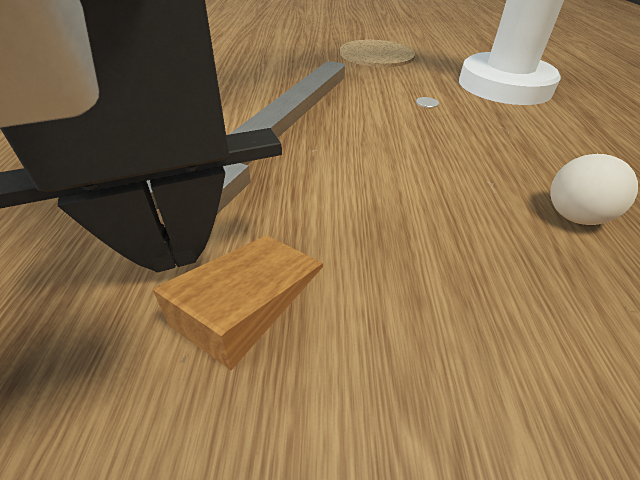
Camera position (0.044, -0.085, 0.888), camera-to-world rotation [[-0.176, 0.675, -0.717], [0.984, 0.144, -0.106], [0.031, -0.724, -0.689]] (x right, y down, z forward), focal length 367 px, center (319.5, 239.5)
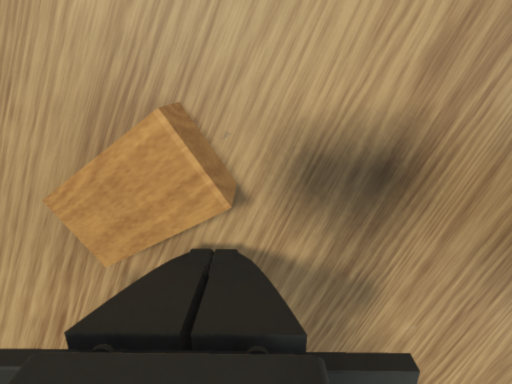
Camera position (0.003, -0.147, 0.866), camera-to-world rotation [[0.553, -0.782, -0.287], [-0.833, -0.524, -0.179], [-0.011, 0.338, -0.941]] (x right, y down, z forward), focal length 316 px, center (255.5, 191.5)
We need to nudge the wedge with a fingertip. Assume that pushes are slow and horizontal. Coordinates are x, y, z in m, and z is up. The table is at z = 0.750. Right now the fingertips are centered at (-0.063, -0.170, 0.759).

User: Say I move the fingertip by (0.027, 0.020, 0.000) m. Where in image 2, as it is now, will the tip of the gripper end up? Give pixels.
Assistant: (204, 182)

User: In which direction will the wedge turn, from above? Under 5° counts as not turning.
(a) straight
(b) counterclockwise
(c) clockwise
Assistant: b

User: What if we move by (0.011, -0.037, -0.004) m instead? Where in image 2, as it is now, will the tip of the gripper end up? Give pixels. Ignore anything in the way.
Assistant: (305, 281)

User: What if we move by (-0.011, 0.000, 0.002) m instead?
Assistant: (199, 286)
